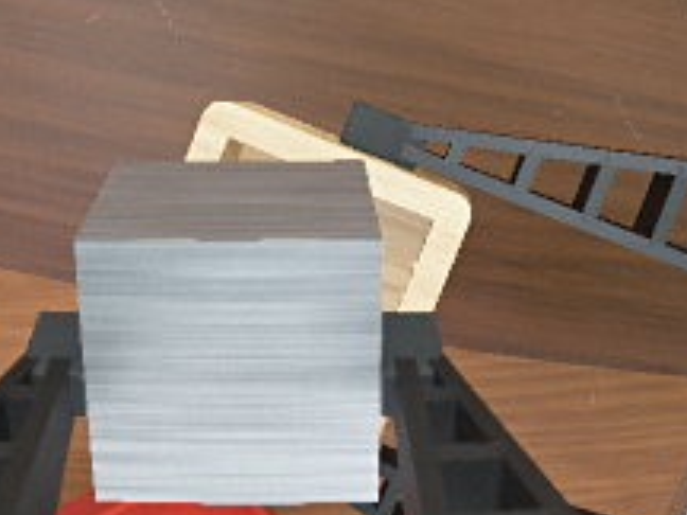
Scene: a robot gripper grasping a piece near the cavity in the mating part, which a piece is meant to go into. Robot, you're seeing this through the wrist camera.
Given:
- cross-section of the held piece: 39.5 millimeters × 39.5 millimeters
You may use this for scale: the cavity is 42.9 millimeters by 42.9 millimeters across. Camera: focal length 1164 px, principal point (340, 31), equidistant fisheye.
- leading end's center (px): (242, 276)
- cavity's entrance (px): (290, 280)
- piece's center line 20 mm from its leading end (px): (237, 325)
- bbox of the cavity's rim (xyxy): [151, 136, 434, 420]
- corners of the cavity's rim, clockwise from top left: (228, 136), (434, 219), (351, 420), (151, 335)
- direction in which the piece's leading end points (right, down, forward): [-0.04, -0.16, 0.99]
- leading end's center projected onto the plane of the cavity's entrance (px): (276, 249)
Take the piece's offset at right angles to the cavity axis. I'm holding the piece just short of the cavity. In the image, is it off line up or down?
up
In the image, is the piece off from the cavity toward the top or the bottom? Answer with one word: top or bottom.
top
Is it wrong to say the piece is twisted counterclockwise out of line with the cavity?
No
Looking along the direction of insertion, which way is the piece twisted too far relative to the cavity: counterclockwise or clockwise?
counterclockwise
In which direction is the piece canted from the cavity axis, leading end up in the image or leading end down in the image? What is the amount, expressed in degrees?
13° up
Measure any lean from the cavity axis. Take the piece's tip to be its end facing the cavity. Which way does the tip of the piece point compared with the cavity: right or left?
Left
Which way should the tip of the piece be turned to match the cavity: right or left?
Right
